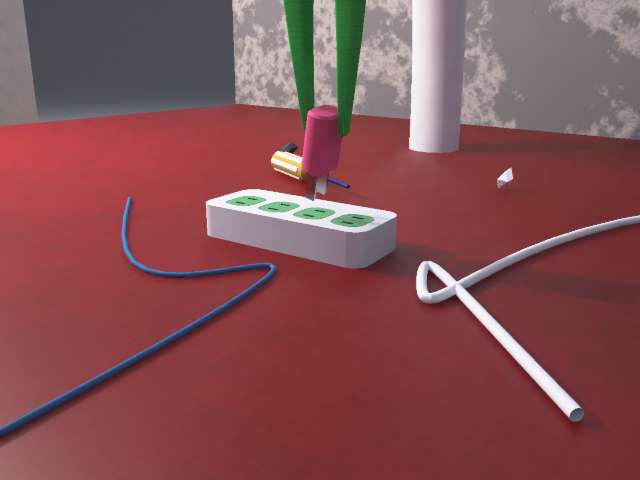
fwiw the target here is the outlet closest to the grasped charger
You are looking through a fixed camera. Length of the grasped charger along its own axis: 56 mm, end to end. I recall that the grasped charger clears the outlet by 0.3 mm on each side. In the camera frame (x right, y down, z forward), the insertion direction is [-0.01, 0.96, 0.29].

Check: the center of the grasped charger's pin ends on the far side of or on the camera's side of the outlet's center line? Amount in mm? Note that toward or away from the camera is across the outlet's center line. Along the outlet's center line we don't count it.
Can't tell exactly from this view: somewhere between 2.0 mm to the camera's side and 9.0 mm to the far side. A closer look or another angle would help.
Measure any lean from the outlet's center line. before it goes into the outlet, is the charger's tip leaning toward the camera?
no
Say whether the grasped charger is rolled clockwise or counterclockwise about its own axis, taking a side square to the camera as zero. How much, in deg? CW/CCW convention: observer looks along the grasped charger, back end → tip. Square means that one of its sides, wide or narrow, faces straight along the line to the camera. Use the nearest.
Clockwise, 30°
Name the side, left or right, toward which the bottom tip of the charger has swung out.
left
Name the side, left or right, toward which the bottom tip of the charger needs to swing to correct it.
right
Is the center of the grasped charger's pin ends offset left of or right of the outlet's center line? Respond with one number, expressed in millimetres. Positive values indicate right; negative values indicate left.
0.6
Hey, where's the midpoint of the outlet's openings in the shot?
(314, 213)
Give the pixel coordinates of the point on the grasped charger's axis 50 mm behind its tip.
(326, 119)
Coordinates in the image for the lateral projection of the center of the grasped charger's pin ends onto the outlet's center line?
(314, 196)
